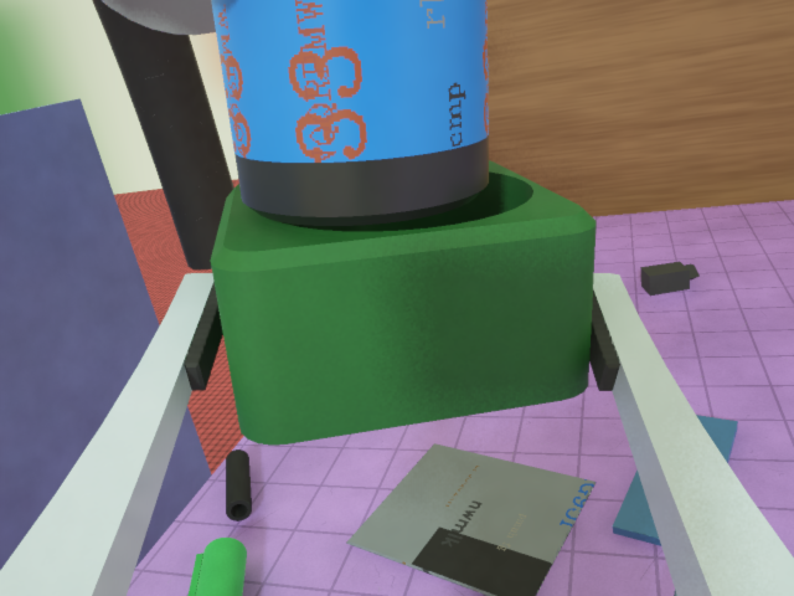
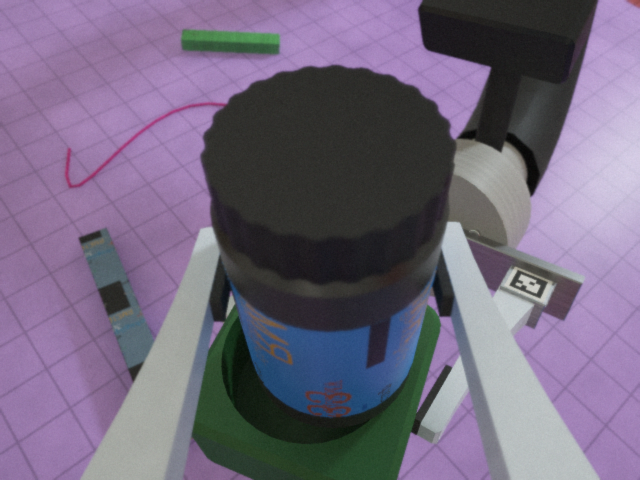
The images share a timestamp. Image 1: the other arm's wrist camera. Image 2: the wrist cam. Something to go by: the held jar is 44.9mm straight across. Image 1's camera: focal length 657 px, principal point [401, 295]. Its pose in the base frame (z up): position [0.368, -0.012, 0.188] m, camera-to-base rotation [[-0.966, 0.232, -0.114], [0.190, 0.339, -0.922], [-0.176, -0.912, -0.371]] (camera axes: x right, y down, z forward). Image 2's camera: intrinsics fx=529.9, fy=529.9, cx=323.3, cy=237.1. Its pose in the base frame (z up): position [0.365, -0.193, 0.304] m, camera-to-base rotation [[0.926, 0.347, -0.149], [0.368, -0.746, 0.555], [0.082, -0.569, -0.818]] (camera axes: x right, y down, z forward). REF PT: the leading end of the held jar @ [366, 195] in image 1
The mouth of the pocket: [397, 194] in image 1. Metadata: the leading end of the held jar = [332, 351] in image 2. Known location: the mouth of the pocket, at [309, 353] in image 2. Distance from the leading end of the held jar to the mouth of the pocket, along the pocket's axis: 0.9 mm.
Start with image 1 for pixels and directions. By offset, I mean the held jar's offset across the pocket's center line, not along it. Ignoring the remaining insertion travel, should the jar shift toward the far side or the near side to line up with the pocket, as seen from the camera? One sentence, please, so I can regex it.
It should shift toward the far side.
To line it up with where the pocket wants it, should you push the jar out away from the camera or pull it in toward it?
Push out
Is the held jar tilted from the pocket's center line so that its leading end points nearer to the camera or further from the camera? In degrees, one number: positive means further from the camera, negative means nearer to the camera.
0
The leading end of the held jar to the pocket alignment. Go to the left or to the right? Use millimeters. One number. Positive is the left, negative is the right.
-5.8
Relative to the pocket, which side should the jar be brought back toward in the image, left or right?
Right
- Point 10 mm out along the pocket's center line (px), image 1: [394, 140]
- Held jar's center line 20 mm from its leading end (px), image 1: [357, 82]
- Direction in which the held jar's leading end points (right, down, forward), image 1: [0.06, 0.93, 0.36]
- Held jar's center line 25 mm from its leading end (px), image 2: [331, 307]
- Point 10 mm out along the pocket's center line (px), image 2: [307, 337]
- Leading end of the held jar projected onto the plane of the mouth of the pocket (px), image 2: [332, 353]
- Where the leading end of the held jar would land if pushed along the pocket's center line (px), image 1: [367, 200]
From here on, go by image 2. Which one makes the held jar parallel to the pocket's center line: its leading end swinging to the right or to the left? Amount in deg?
0°
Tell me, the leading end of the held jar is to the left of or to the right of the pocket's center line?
Right
